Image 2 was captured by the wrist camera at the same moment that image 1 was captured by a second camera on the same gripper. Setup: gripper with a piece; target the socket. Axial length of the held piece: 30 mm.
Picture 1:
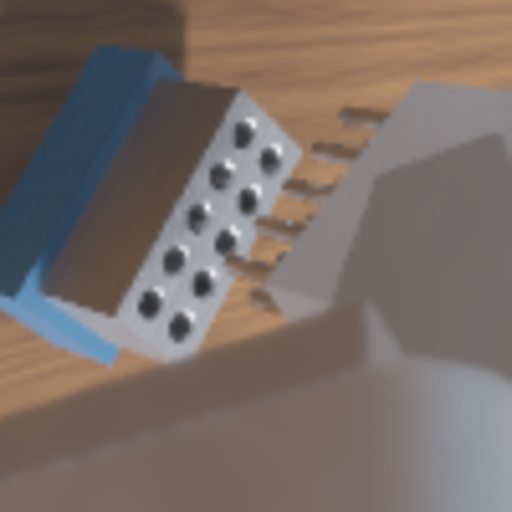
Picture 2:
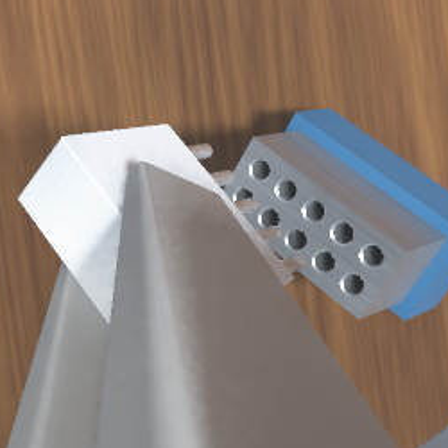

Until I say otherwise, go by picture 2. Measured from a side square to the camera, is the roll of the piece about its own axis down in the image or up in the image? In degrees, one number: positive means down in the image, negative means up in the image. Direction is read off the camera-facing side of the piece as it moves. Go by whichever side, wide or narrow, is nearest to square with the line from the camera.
-29.8
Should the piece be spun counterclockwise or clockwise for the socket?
Counterclockwise
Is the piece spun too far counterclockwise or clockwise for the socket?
Clockwise
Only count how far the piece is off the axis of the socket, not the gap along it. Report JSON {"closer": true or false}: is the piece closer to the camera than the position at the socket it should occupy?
{"closer": false}
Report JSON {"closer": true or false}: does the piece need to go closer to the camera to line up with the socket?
{"closer": true}
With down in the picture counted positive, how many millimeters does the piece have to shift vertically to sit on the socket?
3.4 mm
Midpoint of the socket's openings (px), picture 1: (213, 230)
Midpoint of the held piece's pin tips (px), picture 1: (300, 205)
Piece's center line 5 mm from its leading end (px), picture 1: (337, 212)
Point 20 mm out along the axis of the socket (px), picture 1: (356, 265)
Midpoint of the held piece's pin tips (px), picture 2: (240, 217)
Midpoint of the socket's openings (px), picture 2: (304, 226)
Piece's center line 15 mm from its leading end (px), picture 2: (174, 232)
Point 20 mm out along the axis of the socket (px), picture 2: (224, 247)
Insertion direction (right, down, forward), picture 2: [0.72, -0.15, 0.68]
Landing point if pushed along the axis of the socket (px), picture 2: (278, 208)
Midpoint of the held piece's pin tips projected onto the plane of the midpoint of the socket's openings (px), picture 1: (232, 190)
